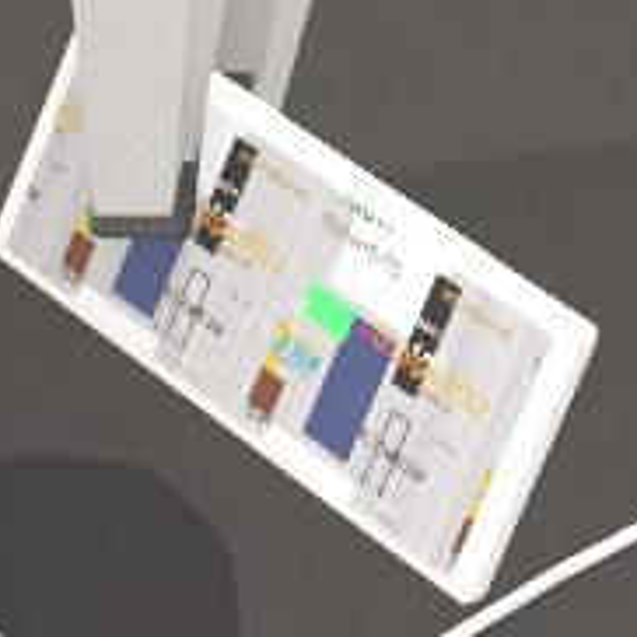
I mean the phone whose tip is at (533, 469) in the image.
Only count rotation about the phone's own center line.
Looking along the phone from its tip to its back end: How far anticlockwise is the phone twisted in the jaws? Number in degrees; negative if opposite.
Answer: 10
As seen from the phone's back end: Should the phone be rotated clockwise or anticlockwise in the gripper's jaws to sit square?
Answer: anticlockwise
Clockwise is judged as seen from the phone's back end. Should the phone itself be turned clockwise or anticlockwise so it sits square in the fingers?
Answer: anticlockwise
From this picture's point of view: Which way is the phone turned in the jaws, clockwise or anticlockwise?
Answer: anticlockwise
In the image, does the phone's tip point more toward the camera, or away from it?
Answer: toward
